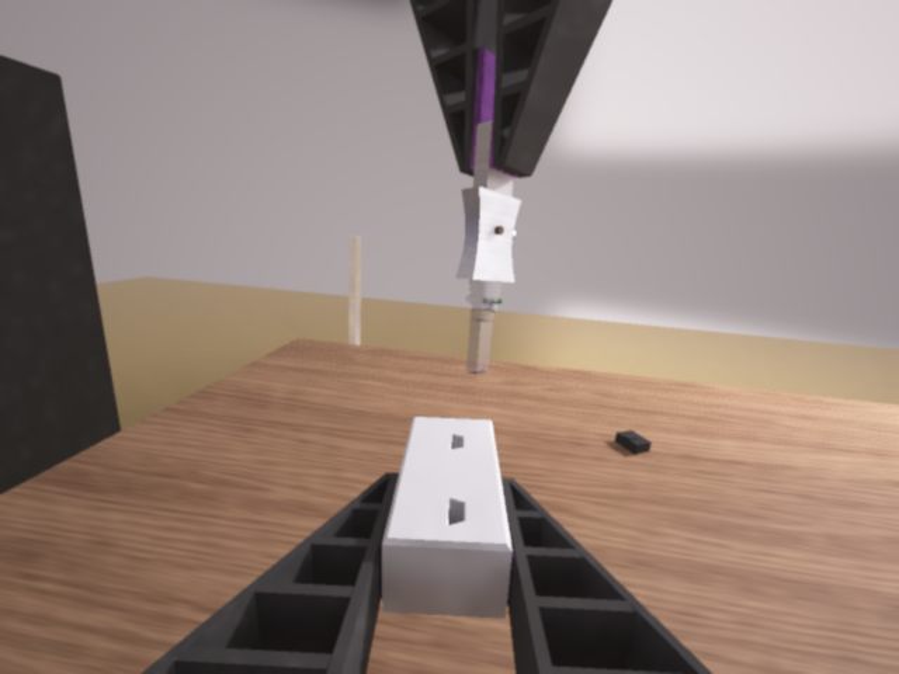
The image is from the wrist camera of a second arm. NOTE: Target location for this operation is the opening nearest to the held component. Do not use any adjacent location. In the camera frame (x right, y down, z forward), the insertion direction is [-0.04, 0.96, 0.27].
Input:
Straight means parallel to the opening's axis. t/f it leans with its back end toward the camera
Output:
false

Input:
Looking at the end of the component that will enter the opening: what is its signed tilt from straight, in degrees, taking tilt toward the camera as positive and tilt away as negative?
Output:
7°

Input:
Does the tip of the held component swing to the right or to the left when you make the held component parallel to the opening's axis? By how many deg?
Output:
Right, 1 degree

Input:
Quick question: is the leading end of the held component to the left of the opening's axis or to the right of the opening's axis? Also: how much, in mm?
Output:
Right, 5.0 mm

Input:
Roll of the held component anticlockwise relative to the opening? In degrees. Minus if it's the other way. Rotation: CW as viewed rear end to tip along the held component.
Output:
-42

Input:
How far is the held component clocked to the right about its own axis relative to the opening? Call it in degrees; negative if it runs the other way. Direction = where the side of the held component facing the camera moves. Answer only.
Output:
-42

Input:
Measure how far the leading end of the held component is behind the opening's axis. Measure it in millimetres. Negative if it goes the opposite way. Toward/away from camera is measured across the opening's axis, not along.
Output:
0.9

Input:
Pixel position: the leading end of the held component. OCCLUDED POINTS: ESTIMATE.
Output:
x=478, y=372

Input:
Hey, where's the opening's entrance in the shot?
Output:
x=457, y=441

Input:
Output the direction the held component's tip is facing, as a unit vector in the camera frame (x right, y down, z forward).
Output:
[-0.07, 0.99, 0.14]

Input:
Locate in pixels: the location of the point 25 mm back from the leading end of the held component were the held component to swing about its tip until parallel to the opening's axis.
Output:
x=484, y=282

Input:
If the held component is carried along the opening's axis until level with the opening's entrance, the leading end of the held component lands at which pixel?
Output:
x=474, y=440
